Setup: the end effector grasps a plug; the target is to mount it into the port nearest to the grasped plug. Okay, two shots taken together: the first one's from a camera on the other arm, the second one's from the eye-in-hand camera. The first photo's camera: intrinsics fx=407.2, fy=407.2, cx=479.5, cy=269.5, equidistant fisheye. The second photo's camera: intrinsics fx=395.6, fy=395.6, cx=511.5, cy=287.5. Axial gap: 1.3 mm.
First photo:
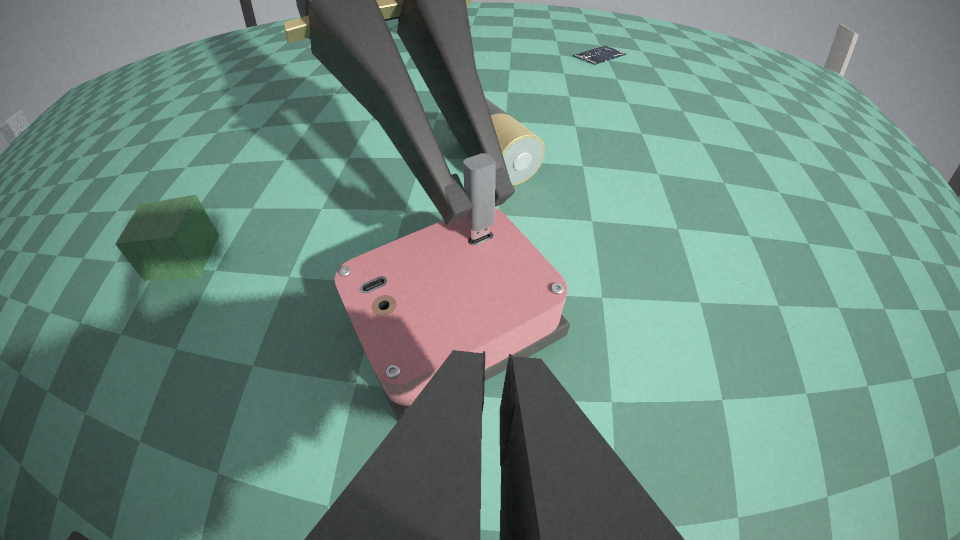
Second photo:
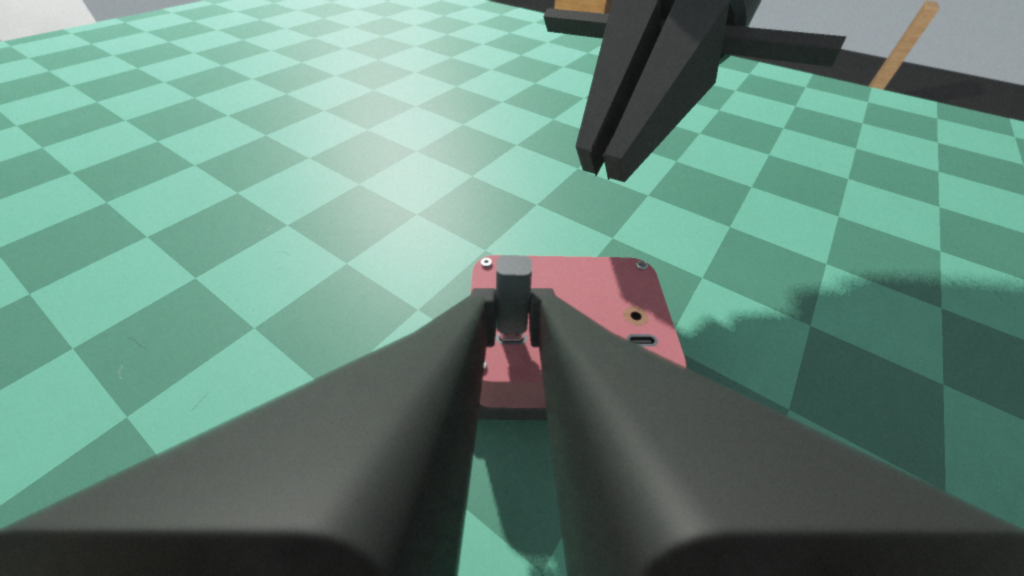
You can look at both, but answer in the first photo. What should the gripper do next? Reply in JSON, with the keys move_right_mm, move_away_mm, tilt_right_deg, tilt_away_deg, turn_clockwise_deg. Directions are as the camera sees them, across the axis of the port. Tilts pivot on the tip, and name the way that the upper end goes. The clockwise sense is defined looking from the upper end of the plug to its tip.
{"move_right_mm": 0.1, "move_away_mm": -0.2, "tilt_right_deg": 0, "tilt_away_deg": 0, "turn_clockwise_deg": 0}
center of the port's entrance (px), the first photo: (480, 237)
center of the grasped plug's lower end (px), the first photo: (480, 235)
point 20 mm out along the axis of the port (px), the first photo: (480, 200)
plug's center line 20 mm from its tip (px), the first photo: (479, 196)
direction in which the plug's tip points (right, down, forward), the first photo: [0.01, 0.64, 0.77]
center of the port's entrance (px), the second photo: (511, 338)
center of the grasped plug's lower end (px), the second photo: (511, 336)
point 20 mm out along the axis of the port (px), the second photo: (512, 302)
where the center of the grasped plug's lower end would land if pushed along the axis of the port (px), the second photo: (511, 338)
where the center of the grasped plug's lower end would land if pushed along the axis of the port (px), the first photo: (480, 237)
